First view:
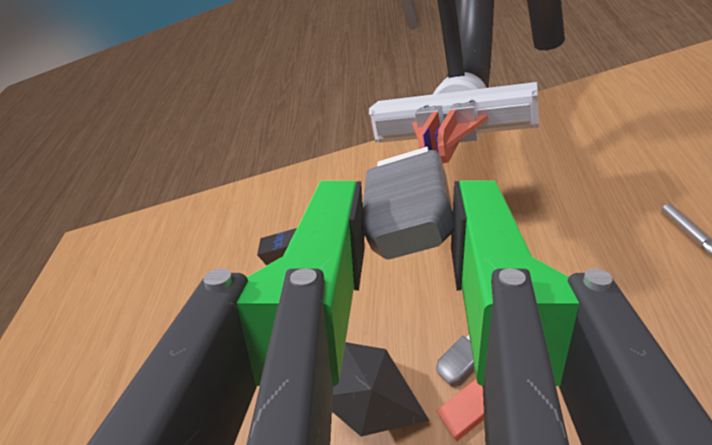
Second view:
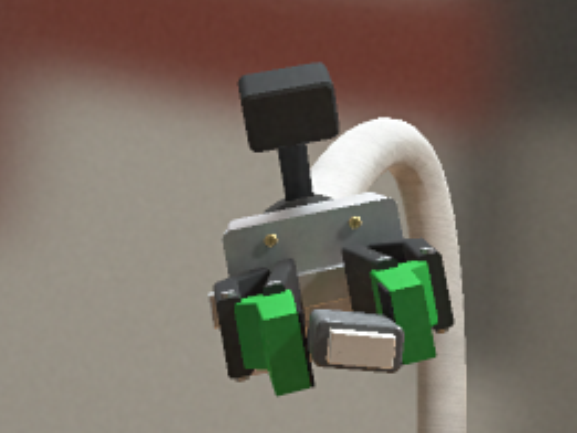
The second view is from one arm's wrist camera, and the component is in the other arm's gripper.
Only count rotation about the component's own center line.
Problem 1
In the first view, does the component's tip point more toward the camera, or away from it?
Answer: Away

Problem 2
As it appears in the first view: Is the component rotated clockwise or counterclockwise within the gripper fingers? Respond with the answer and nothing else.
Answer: Counterclockwise
